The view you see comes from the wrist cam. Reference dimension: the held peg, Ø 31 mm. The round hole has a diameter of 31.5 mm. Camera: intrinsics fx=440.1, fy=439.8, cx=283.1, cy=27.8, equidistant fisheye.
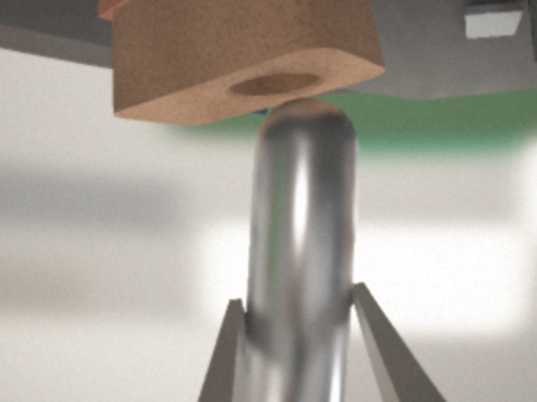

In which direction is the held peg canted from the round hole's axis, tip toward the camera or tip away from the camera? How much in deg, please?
0°
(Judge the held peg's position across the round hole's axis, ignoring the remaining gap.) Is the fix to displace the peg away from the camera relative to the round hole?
Yes
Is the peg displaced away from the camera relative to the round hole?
No
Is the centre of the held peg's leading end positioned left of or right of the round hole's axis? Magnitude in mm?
10.2 mm right
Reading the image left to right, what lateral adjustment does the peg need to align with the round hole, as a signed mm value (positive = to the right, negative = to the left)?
-10.2 mm
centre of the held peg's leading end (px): (308, 99)
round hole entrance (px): (275, 87)
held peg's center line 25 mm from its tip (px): (305, 181)
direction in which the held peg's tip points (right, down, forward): [0.05, -0.93, 0.35]
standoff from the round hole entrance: 9.0 mm
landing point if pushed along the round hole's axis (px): (304, 71)
